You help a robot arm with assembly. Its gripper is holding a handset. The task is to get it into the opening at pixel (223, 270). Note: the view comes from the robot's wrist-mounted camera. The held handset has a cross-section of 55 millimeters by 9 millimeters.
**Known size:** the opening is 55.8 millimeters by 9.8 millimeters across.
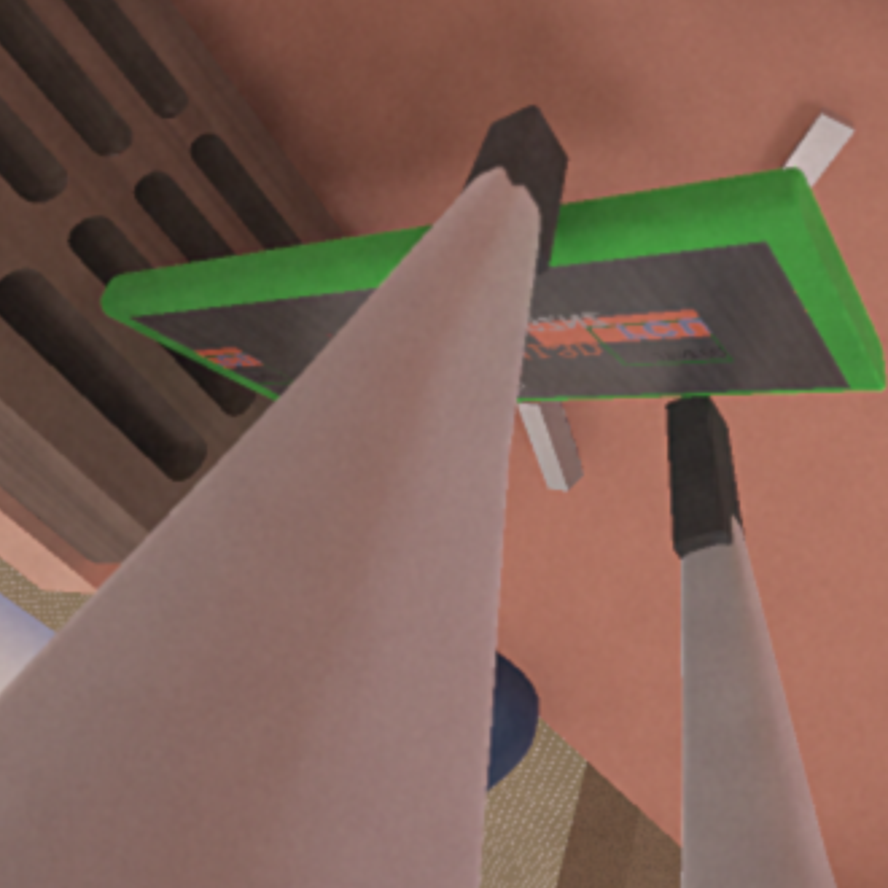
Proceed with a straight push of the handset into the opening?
Not yet. Swing the handset's tail end 3 degrees up in the image, pivoting on its tip. Turn it 19 degrees clockwise, as seen from its tail end. Move the handset 17 mm up in the image and 7 mm away from the camera. Then guide it straight in.

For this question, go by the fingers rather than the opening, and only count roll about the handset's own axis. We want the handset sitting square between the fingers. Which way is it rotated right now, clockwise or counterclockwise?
Right now it's rotated counterclockwise, by 19°.

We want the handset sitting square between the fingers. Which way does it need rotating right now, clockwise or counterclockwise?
It needs rotating clockwise, by 19°.

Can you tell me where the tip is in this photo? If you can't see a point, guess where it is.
(216, 347)

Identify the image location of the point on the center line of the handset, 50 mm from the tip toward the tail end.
(387, 332)

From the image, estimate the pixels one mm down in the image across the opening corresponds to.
4.3

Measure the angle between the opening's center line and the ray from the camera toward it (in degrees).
34 degrees

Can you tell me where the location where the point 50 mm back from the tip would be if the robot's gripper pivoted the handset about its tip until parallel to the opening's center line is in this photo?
(378, 318)

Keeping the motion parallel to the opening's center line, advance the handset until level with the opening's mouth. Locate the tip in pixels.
(203, 349)
